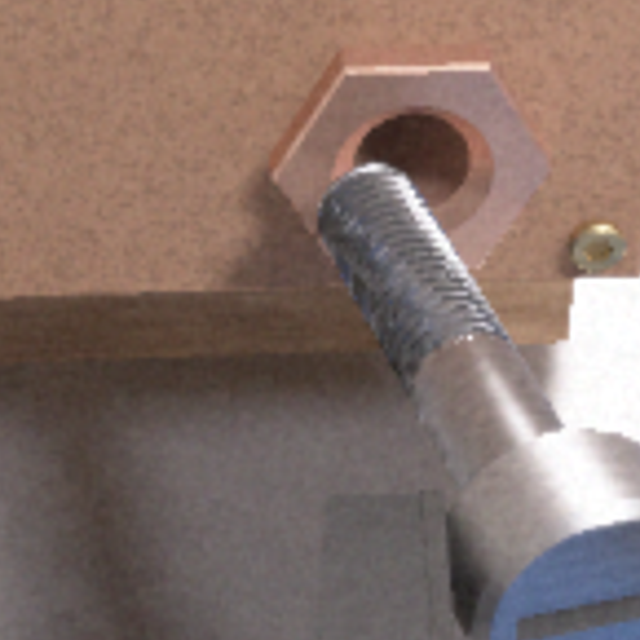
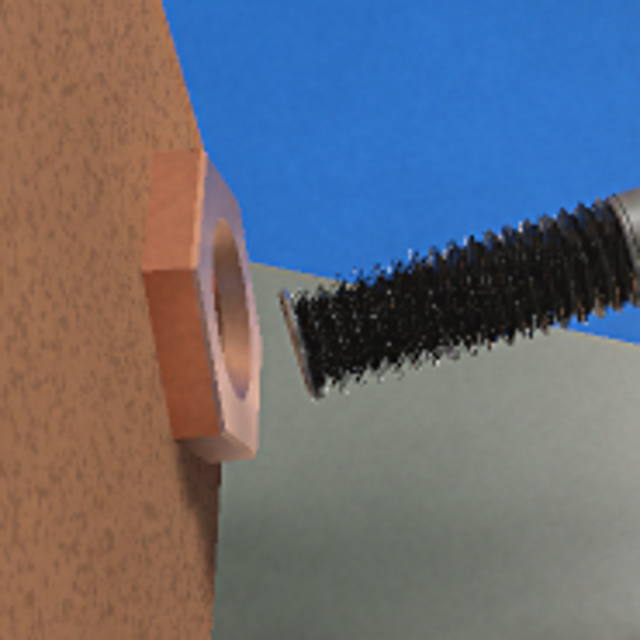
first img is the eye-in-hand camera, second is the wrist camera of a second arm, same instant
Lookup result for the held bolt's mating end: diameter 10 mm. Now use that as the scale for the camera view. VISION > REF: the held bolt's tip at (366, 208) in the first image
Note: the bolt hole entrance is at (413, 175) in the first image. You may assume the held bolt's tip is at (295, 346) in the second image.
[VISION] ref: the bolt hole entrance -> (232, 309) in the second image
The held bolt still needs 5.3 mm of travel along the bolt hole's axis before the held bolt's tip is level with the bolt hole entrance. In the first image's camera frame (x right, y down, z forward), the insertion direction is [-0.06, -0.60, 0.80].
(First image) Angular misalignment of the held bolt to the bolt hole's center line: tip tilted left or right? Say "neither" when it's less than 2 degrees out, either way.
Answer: Left
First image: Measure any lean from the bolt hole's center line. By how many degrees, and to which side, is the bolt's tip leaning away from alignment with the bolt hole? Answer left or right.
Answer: 12.6 degrees, left
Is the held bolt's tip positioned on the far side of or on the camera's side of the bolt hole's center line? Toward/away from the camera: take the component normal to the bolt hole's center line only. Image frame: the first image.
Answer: Camera's side
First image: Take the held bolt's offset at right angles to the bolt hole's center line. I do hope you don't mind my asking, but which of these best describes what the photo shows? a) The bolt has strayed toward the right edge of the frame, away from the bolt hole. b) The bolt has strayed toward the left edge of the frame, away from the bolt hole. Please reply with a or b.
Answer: b
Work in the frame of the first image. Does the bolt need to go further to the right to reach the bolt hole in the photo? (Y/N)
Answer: Y
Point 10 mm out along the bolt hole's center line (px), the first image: (424, 236)
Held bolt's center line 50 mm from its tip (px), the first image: (565, 549)
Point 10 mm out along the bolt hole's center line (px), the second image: (352, 298)
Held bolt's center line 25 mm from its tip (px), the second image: (586, 262)
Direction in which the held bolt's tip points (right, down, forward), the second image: [-0.95, 0.29, -0.14]
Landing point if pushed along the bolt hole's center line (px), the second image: (230, 353)
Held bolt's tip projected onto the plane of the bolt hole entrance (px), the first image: (361, 176)
